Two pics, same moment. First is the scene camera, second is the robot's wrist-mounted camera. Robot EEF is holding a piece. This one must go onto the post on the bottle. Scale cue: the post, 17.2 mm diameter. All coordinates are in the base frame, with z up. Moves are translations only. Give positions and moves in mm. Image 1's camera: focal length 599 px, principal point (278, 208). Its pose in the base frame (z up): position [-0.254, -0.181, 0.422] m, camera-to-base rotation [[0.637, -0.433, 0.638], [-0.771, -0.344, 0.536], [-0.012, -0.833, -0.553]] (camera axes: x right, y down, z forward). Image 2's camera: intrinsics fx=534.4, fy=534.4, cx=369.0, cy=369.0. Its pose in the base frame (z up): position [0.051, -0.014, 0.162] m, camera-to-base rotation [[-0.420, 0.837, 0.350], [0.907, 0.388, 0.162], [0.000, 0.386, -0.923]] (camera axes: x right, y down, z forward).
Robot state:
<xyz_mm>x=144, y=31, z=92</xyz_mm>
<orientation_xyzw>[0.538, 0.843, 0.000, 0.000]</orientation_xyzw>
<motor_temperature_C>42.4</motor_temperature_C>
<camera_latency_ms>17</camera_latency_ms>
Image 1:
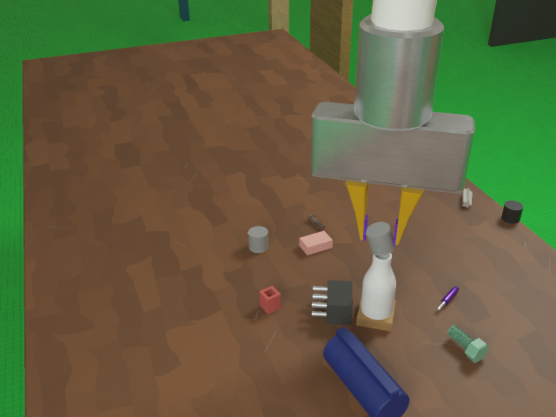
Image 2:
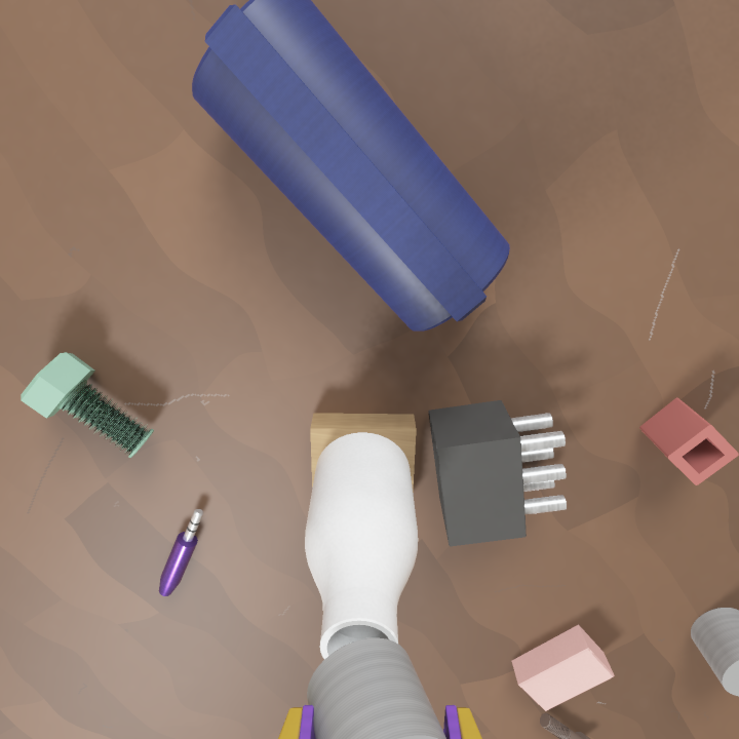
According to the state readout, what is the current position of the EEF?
x=144, y=31, z=92
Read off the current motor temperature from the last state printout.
42.4 C
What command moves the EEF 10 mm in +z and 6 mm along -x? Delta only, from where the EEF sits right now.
x=-6, y=0, z=10
